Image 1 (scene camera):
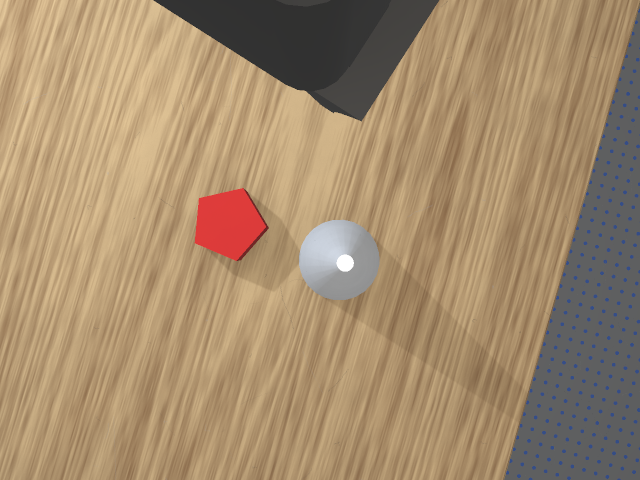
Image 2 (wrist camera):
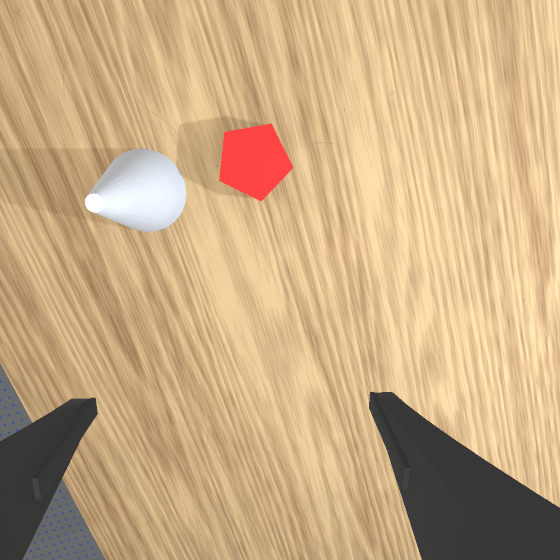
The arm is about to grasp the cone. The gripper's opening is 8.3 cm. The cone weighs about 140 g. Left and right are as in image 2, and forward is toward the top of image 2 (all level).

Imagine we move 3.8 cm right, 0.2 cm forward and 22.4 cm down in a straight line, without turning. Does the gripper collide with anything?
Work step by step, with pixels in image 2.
Path of the gripper's tip: (234, 402) to (299, 249)
Height above the table: 24.4 cm to 2.0 cm
Nothing is in the way.
Answer: No.
